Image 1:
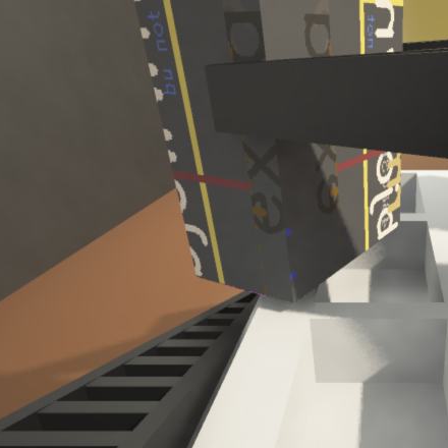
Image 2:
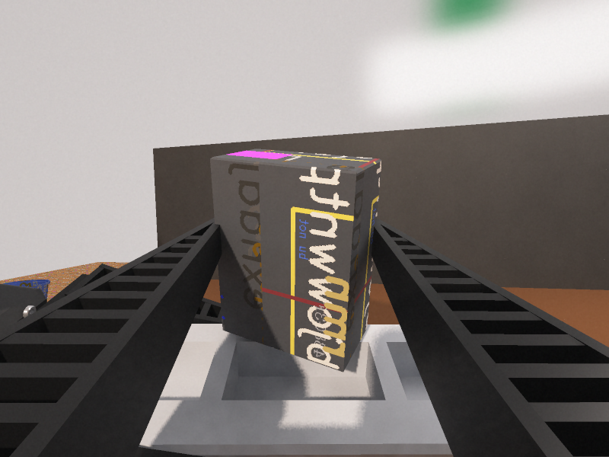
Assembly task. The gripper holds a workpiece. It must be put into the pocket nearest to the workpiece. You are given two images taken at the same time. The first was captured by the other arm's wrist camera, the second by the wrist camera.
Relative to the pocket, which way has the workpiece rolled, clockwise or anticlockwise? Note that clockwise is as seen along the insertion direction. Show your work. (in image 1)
Across its leading end, its midline runs from [270, 241] to [353, 259]
Matched to the pocket, that would run from [259, 250] to [360, 250]
So it's rolled about 27° clockwise
=> Clockwise

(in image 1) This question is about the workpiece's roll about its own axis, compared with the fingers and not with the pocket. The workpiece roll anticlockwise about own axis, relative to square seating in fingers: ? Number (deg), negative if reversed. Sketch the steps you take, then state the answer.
Across its leading end, its midline runs from [270, 241] to [353, 259]
Square in the fingers, that would run from [259, 250] to [360, 250]
So it's rolled about 27° clockwise
=> -27

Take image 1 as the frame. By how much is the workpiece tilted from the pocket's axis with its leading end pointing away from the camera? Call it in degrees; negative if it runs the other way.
0

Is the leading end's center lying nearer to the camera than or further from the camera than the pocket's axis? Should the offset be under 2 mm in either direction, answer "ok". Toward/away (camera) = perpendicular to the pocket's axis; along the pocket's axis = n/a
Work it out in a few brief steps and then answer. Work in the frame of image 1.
Image 1: leading end at [310, 250], pocket at [380, 254]
Image 2: leading end at [295, 330], pocket at [303, 367]
Let g be the gap along the axis, d the offset away from image 1's camera, and s the offset to the right in image 1
s ≈ -18.3 mm
In image 1 it looks 1.1 mm out along the axis: 0.91 g + 0.4 d + 0.03 s = 1.1
In image 2 it looks -3.4 mm across the axis (right is positive): 0.99 d + 0.12 s = -3.4
Solving: g = 2.3 mm, d = -1.2 mm
=> ok

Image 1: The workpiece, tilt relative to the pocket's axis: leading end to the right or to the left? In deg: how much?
0°

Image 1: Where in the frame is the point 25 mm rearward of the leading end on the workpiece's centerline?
[301, 150]

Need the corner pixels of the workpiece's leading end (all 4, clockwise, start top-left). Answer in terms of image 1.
[201, 278], [321, 214], [396, 228], [293, 303]

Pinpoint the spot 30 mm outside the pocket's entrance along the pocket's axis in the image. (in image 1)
[379, 136]

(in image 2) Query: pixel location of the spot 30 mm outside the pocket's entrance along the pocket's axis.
[304, 292]

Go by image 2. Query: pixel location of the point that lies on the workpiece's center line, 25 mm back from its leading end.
[295, 274]

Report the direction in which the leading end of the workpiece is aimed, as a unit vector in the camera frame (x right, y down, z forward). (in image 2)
[-0.02, 0.94, 0.34]

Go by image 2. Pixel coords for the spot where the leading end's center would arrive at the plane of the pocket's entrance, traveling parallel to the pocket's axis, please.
[295, 335]

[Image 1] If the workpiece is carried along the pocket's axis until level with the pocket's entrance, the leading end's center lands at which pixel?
[310, 258]

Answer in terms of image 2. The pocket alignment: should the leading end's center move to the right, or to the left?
Right

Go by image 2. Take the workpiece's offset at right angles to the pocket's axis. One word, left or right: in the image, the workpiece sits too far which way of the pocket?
left
